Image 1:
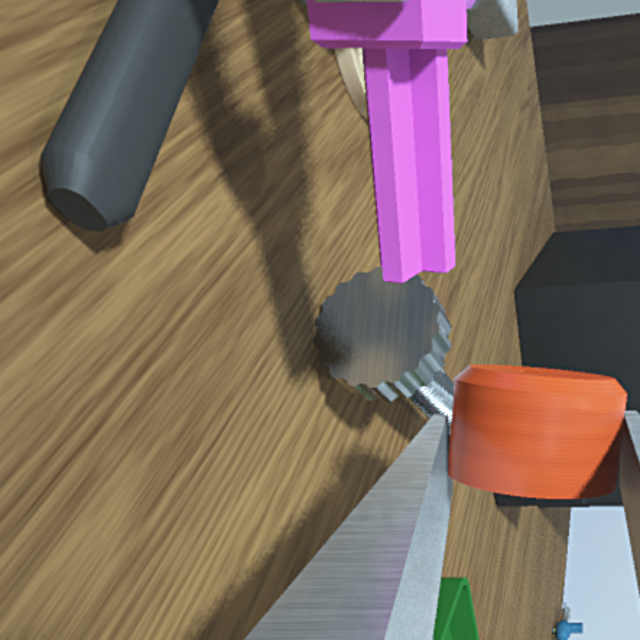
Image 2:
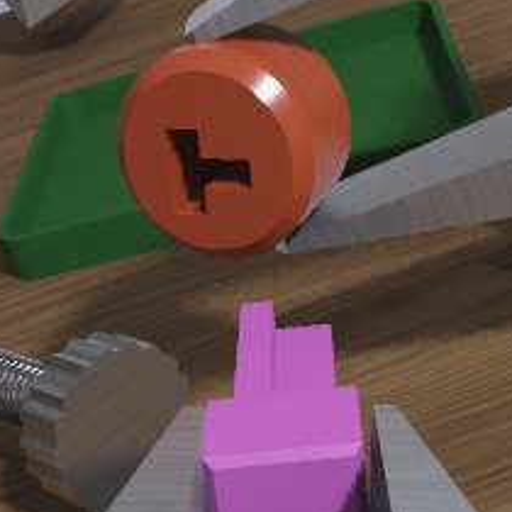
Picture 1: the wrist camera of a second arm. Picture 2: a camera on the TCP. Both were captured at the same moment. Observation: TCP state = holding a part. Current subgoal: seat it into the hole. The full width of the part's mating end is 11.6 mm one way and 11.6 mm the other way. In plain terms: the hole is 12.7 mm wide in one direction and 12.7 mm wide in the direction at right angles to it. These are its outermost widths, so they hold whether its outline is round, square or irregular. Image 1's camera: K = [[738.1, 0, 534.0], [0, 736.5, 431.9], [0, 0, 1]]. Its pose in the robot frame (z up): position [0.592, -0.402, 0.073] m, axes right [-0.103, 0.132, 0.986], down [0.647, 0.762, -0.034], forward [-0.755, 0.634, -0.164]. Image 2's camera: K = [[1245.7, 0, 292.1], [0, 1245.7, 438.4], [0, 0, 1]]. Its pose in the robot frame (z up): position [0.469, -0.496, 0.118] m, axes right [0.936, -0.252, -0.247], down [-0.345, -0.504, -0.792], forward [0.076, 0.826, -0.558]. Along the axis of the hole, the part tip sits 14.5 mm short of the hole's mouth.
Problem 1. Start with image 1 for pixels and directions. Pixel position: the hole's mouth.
(533, 371)

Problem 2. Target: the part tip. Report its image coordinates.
(408, 273)

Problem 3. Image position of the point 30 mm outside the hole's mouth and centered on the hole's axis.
(549, 198)

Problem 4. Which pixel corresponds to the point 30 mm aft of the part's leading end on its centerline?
(394, 68)

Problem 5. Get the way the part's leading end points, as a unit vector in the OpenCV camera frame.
[-0.01, 0.89, 0.46]

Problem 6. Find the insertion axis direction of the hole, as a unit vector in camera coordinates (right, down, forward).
[-0.09, 0.99, 0.14]

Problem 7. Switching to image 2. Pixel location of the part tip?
(289, 338)

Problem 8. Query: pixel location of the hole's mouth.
(209, 173)

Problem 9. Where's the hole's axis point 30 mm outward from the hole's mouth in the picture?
(114, 250)

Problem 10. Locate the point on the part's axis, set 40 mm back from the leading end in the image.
(290, 486)

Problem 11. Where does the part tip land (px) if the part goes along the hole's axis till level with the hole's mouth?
(322, 296)

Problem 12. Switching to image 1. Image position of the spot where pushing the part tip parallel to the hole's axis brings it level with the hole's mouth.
(402, 362)

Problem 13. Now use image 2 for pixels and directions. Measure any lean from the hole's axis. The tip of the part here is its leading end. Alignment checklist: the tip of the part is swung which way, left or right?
left

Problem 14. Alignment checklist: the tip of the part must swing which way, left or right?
right

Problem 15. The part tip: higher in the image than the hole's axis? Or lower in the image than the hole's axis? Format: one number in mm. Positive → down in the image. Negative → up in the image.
+16.5

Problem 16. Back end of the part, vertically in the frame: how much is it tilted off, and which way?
3°, up

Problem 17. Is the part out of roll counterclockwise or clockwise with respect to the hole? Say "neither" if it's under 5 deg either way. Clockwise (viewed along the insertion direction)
neither

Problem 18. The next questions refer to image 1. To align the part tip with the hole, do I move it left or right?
right

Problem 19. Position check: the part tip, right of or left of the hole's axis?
left

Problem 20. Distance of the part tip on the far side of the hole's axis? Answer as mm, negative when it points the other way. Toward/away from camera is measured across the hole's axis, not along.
-8.2

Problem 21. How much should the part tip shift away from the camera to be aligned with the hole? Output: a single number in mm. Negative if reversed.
+8.2
